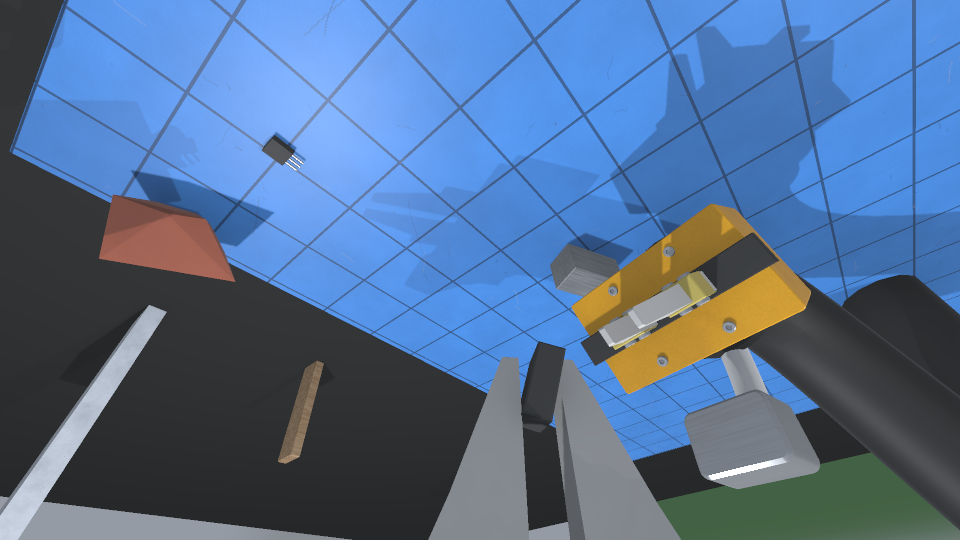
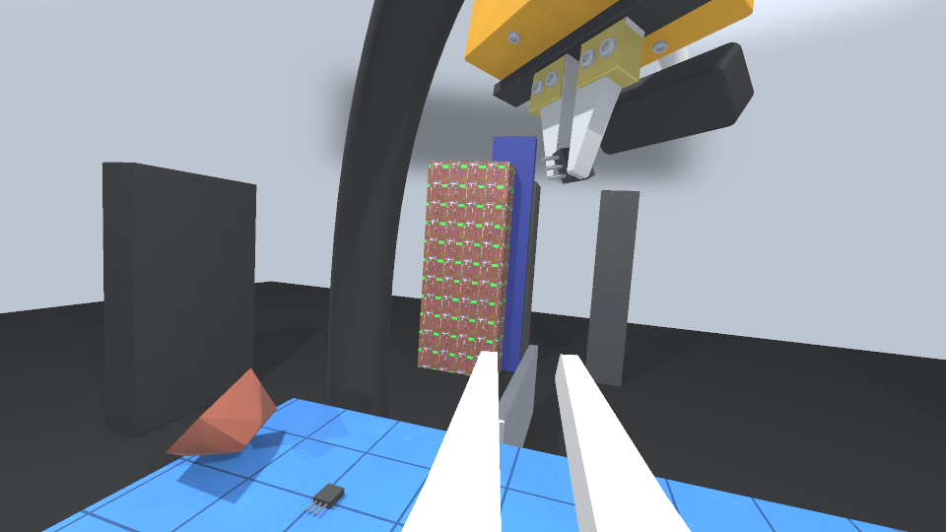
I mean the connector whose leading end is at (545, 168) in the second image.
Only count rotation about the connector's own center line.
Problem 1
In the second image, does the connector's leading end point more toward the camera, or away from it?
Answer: Toward
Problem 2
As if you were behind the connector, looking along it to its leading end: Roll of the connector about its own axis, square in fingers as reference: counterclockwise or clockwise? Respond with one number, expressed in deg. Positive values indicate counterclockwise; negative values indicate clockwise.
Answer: -14
